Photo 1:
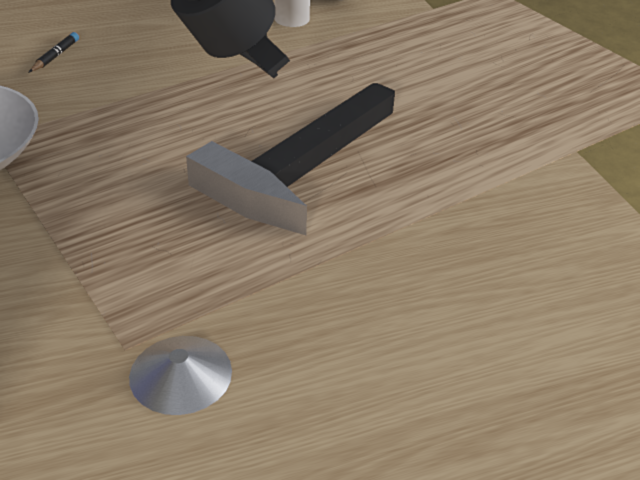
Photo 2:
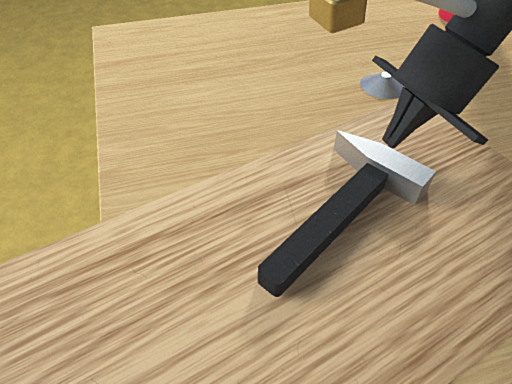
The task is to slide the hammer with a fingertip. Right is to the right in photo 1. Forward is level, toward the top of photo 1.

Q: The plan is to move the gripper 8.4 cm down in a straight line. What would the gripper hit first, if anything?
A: The hammer
